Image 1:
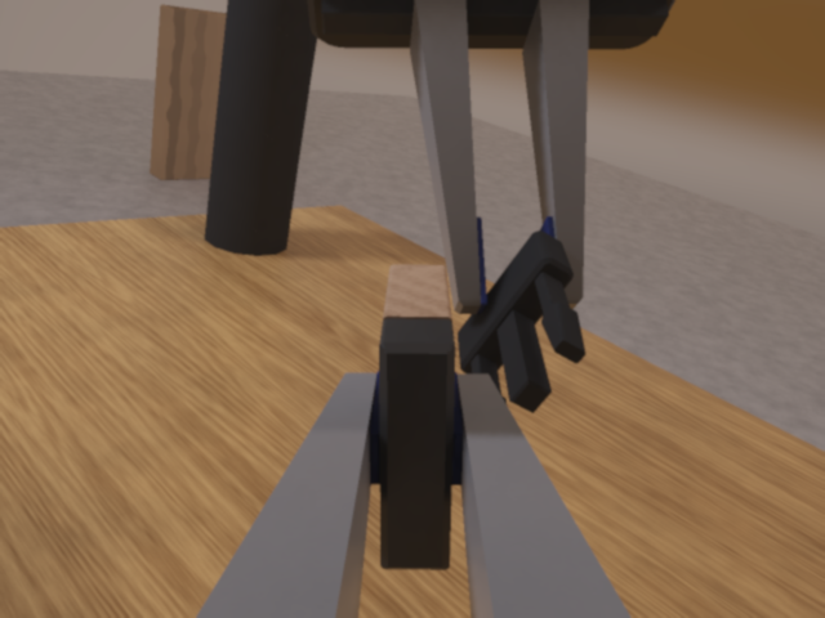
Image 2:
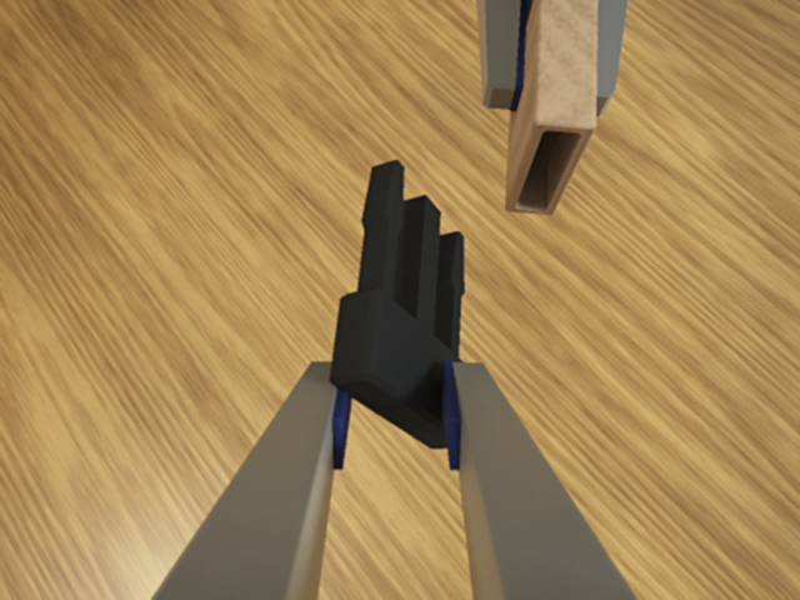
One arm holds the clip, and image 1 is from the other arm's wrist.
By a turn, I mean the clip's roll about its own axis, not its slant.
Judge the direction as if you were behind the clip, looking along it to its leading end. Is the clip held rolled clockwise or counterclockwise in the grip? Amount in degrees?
30 degrees counterclockwise

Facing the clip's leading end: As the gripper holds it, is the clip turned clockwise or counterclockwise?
clockwise

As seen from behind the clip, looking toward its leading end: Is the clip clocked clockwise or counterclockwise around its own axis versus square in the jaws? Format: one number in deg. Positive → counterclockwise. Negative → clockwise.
30
